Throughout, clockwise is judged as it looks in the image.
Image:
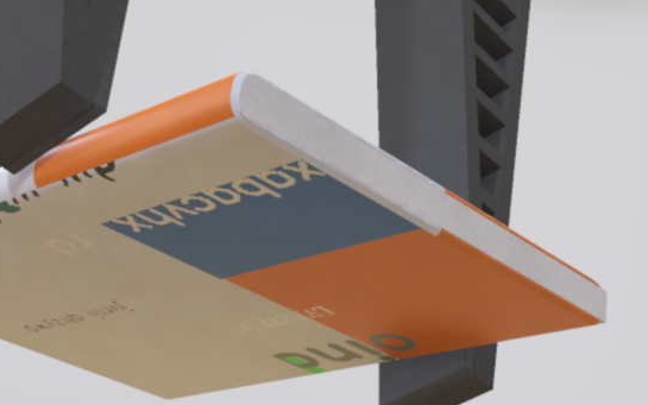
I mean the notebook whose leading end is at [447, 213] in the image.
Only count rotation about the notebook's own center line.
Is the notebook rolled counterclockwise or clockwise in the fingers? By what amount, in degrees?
8 deg counterclockwise

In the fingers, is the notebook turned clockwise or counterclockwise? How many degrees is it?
8 deg counterclockwise
